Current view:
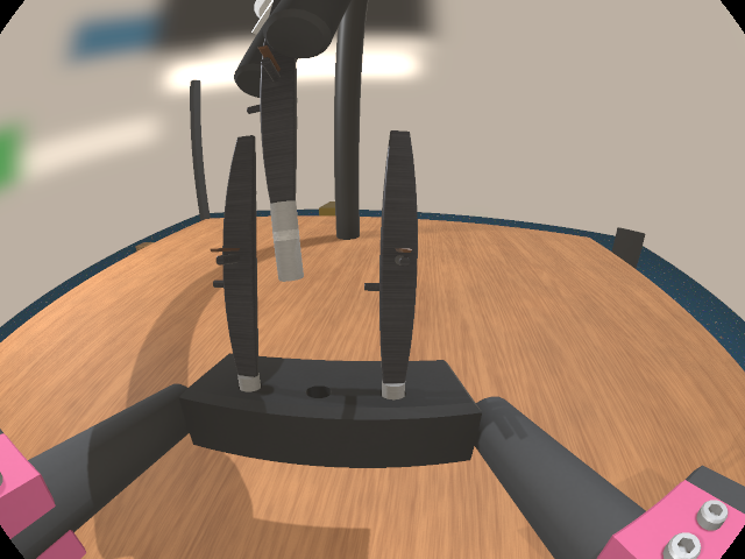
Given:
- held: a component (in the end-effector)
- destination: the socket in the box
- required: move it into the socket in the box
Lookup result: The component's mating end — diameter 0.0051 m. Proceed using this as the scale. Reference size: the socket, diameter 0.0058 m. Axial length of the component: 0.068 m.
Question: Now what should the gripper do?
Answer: Tilt the component's rear end 7 degrees right and 4 degrees farther from the camera, pivoting on its tip. Move the component 4.7 mm right and 0.6 mm farther from the camera. Then push it straight in.
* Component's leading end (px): (291, 278)
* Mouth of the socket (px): (318, 391)
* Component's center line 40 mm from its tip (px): (278, 85)
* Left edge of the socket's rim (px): (305, 392)
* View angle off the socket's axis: 60 degrees
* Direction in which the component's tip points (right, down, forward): [0.08, 0.97, 0.21]
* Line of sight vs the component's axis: 80 degrees
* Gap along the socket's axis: 25.3 mm
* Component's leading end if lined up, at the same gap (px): (315, 278)
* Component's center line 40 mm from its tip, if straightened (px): (301, 91)
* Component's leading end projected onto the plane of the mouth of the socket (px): (297, 394)
